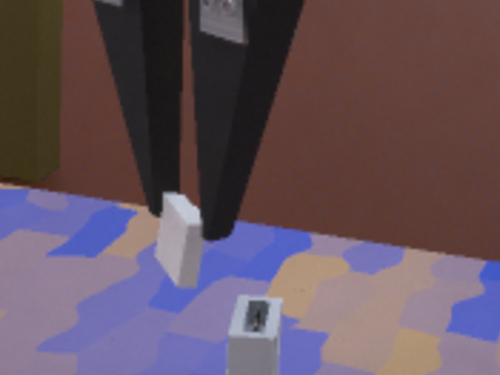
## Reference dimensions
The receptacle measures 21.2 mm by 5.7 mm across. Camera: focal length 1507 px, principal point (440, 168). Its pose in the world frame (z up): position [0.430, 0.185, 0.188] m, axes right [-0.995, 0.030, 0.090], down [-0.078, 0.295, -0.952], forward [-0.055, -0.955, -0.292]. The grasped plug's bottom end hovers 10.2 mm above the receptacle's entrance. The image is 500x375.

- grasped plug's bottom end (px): (175, 272)
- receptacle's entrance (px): (256, 316)
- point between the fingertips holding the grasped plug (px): (190, 226)
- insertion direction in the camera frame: [-0.09, 0.95, 0.29]
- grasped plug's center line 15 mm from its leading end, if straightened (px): (177, 217)
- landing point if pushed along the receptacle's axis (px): (173, 308)
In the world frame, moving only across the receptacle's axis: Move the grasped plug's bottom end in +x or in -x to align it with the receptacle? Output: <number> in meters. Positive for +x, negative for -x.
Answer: -0.0217
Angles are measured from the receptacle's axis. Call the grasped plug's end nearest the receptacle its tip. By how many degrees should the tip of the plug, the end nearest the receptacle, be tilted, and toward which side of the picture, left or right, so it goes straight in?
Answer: 6° to the right
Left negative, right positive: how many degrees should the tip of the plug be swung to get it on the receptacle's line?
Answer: 6°
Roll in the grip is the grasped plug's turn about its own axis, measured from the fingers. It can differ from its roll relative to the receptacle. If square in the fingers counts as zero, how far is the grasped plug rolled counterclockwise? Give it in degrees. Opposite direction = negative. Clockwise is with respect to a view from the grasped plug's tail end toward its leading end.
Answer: -16
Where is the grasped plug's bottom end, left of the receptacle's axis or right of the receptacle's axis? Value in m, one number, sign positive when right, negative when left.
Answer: -0.0216
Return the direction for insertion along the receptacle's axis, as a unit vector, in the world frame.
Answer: [0.00, 0.00, -1.00]
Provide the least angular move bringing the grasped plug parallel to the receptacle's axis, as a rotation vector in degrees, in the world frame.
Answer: [0, 7, 0]
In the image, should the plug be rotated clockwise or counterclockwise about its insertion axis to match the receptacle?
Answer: clockwise
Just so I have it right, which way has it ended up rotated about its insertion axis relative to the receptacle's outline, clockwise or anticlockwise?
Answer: Anticlockwise
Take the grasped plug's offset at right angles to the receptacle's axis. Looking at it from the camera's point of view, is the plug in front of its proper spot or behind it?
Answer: behind
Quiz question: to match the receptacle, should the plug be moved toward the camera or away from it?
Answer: Toward it
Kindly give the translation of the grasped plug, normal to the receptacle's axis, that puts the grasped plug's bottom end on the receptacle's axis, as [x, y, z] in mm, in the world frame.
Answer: [-21.7, 0.9, 0.0]
